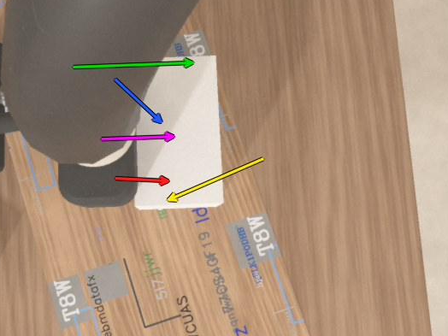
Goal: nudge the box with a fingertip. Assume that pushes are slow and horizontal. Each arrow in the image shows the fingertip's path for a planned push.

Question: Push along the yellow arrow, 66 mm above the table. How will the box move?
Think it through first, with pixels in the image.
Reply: The push goes from (262, 159) to (168, 199).
In the image, it goes mostly left.
The center of mass is at (175, 136). Projected to the push's height, it's at (176, 131).
The push's line passes below the center of mass.
Pushing left, below the center of mass, turns it clockwise.
Answer: It slides, and turns clockwise by about 30° (seen from above).
